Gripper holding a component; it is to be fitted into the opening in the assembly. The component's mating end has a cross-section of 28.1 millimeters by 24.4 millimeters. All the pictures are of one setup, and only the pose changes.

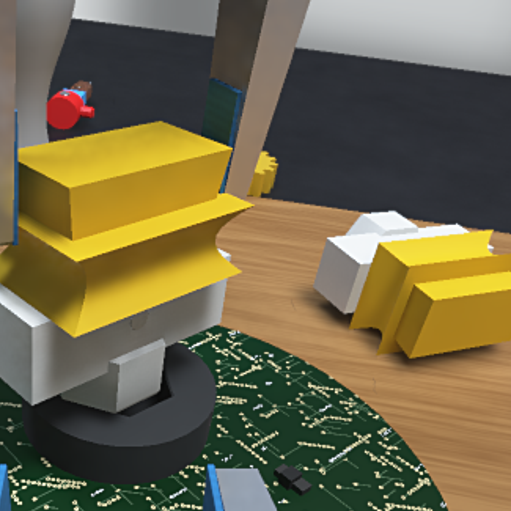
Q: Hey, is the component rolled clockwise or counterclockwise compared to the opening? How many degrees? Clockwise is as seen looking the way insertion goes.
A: 1.3 degrees counterclockwise
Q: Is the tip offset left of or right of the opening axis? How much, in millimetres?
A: 4 mm left
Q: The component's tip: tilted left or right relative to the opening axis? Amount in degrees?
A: 1.1 degrees right
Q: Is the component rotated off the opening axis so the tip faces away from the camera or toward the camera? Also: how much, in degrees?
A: 1.8 degrees toward

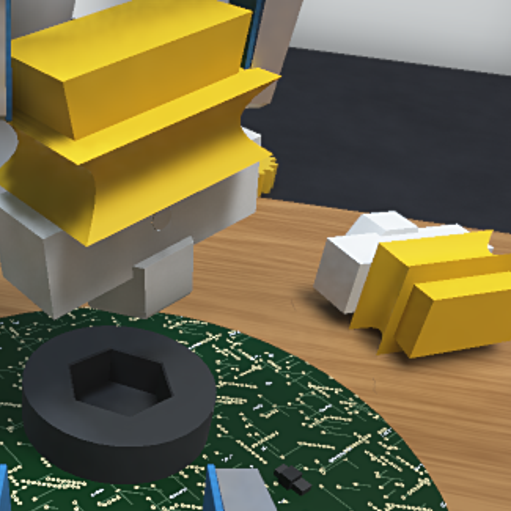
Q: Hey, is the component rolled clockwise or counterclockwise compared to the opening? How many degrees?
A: 0.3 degrees clockwise
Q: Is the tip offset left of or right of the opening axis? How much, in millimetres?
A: 1 mm right
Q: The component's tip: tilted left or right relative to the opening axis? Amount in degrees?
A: 7.2 degrees right
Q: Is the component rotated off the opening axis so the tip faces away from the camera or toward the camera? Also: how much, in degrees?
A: 7.9 degrees away

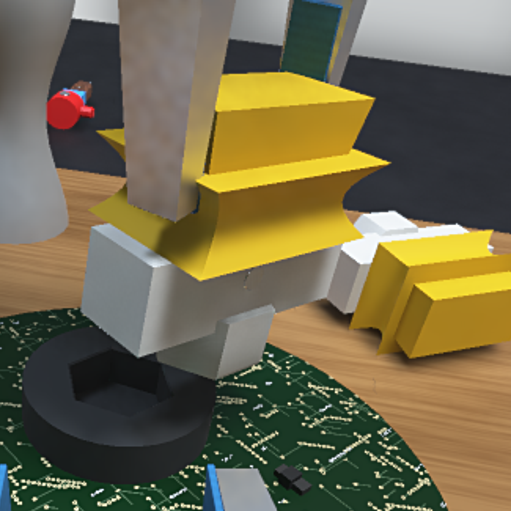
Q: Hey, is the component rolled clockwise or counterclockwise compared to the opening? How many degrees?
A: 2.1 degrees clockwise
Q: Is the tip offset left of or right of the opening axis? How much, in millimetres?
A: 19 mm right
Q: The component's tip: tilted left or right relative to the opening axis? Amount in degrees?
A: 1.7 degrees left
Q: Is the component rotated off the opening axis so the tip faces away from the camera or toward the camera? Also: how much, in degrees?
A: 3.4 degrees toward

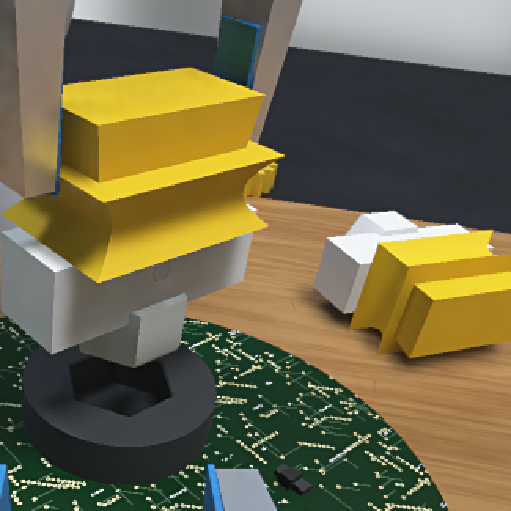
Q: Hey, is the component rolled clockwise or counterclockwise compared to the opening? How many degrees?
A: 0.0 degrees
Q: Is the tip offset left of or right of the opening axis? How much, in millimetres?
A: 0 mm
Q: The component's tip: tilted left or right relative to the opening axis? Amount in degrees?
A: 0.0 degrees
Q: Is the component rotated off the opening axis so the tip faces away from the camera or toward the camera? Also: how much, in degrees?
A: 0.0 degrees
